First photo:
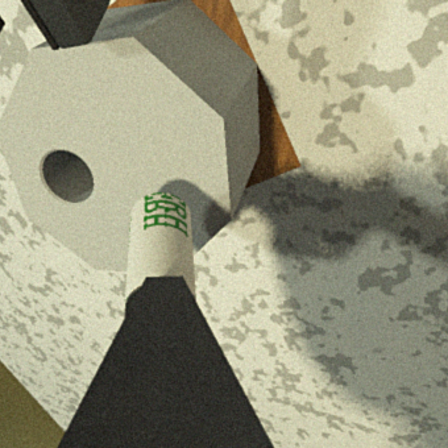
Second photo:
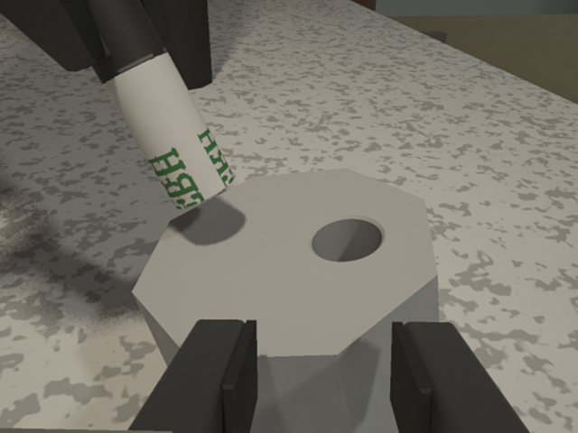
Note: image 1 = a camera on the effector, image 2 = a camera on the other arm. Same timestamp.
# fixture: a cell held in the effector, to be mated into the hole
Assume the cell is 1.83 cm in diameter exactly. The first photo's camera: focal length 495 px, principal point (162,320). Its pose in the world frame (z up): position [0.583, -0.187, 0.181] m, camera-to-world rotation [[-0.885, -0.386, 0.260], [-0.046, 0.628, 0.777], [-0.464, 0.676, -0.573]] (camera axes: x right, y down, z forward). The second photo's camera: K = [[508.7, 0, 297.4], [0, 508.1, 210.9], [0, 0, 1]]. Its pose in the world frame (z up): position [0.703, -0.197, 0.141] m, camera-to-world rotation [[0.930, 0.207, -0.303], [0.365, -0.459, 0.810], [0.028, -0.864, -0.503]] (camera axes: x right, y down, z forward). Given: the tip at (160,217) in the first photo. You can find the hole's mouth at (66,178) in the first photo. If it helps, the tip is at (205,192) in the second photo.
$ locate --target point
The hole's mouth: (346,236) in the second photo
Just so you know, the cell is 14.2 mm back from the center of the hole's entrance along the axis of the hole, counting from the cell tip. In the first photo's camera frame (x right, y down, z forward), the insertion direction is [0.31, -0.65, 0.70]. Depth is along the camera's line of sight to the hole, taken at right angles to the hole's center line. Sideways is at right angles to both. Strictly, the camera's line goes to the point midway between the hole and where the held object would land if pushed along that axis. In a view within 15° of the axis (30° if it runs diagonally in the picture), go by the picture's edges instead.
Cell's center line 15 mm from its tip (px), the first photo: (160,249)
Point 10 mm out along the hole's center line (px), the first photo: (53,192)
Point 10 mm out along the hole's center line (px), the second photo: (341,206)
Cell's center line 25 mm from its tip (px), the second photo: (159,111)
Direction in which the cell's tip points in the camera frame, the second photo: [0.42, 0.84, 0.33]
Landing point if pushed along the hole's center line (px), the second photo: (218,233)
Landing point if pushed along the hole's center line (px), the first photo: (174,195)
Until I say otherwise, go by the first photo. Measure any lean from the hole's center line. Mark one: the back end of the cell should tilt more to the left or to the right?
left
